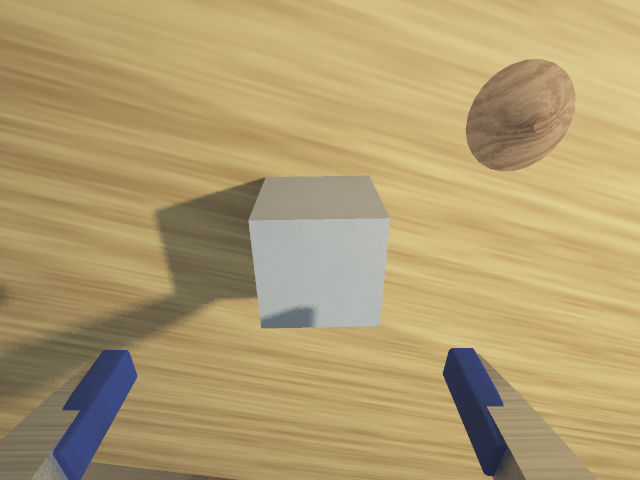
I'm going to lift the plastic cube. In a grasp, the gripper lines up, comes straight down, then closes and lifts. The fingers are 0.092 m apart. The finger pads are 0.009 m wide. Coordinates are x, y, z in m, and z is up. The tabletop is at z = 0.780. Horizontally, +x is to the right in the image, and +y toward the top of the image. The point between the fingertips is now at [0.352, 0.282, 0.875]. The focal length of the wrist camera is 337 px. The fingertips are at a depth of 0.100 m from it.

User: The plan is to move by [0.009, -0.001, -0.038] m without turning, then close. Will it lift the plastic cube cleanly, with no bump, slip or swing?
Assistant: No.

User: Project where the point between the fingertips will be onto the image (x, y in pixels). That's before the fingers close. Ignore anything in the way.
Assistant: [318, 288]

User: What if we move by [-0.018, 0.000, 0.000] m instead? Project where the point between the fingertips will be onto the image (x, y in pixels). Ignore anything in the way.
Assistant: [231, 363]

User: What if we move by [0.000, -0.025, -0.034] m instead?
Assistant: [298, 342]

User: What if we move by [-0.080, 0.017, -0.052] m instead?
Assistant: [99, 233]

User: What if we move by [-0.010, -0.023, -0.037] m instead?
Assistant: [274, 331]
